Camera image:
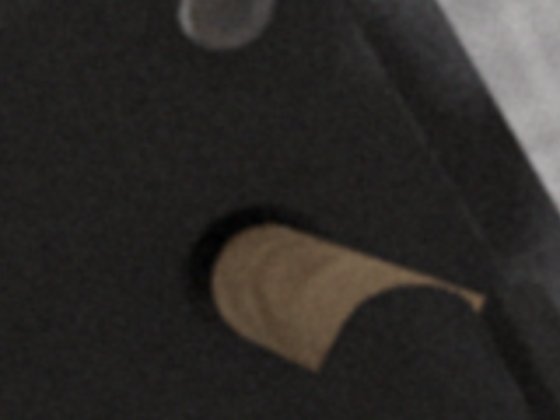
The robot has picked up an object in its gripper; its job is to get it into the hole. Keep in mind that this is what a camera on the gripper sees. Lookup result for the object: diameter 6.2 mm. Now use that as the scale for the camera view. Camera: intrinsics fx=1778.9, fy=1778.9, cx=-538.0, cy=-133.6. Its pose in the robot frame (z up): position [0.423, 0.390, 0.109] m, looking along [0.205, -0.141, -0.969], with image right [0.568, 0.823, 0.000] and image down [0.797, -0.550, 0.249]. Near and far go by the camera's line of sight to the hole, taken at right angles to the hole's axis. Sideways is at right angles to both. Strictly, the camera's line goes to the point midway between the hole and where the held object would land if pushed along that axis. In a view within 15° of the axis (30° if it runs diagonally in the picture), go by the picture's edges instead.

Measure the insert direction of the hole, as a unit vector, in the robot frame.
[0.00, 0.00, -1.00]
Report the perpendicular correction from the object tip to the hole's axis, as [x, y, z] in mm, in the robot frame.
[0.2, -0.1, 0.0]
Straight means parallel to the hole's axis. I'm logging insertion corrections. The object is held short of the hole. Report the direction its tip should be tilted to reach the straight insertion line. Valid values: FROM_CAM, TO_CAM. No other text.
TO_CAM
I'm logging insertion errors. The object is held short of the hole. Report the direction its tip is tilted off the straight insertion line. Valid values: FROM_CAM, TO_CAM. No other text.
FROM_CAM
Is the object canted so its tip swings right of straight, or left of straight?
Left
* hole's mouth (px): (255, 270)
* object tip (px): (271, 284)
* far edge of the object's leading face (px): (312, 325)
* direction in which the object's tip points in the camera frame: [-0.02, 0.04, 1.00]
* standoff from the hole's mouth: 2.0 mm
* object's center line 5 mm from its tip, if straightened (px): (314, 331)
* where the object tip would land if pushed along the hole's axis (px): (255, 267)
